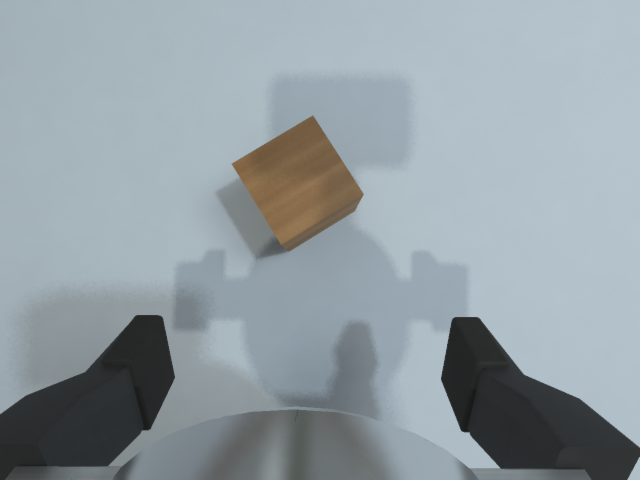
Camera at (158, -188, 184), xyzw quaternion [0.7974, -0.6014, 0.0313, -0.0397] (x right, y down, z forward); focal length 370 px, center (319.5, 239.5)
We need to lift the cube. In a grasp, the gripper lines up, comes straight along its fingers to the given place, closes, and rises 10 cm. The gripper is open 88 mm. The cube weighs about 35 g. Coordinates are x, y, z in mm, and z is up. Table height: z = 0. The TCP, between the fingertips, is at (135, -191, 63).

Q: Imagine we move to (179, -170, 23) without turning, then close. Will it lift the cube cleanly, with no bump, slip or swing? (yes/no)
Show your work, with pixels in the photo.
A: Open fingertips: (194, 219) and (394, 221)
Their height above the table: 23 mm
Way in: clear.
The fingers overlap it by 20 mm from their tips.
Width at the pads: 46 mm
Once gripped, the pads press on it about 15° from head-on.
Weight: about 35 g
Center of mass: (299, 190)
The pads can hold that.
Answer: yes

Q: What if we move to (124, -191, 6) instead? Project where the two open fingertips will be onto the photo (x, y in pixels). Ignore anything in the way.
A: (212, 348) and (399, 349)

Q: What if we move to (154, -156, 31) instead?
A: (135, 266) and (349, 267)

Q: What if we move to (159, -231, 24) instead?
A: (314, 302) and (519, 303)

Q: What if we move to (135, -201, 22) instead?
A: (231, 336) and (436, 338)

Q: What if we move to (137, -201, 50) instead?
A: (212, 344) and (462, 346)

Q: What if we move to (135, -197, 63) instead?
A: (188, 353) and (464, 355)

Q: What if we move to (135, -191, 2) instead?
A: (220, 323) and (402, 324)
